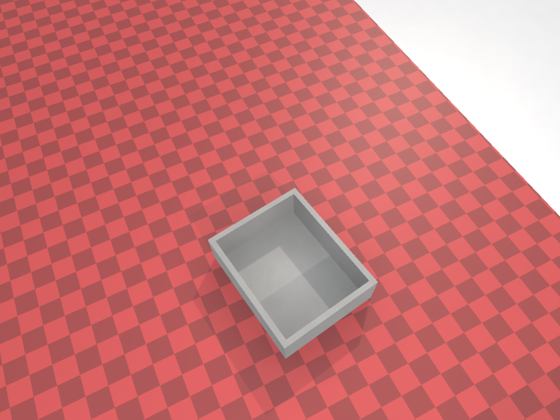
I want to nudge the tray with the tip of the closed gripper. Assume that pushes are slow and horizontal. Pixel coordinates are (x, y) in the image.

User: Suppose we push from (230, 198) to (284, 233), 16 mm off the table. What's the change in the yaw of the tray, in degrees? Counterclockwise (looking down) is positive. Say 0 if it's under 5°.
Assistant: -11
